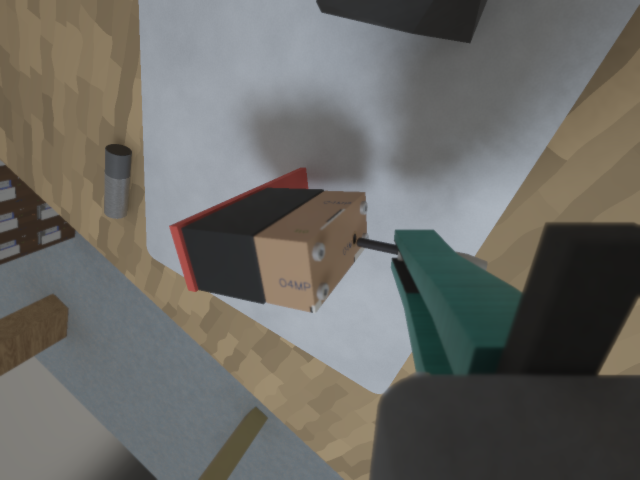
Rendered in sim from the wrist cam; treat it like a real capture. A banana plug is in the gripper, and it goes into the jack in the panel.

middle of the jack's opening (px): [354, 238]
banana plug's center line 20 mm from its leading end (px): [405, 251]
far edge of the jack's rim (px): [356, 239]
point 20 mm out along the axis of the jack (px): [402, 243]
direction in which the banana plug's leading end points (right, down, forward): [-0.90, -0.19, 0.40]
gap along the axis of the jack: 1.2 mm
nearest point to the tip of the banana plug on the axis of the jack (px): [357, 239]
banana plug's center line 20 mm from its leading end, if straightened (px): [405, 246]
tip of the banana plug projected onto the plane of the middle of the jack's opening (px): [355, 241]
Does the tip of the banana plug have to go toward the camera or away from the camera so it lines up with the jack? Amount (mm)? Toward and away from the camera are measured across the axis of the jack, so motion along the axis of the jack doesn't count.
toward, 1.0 mm
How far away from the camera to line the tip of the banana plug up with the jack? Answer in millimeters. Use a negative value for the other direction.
-1.0
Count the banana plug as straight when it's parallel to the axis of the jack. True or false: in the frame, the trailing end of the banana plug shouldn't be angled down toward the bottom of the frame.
True
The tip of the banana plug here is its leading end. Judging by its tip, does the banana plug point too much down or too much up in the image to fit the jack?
up
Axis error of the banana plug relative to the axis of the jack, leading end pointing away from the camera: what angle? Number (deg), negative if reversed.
-2
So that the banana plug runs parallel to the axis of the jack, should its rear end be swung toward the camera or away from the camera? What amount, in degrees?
toward, 2°
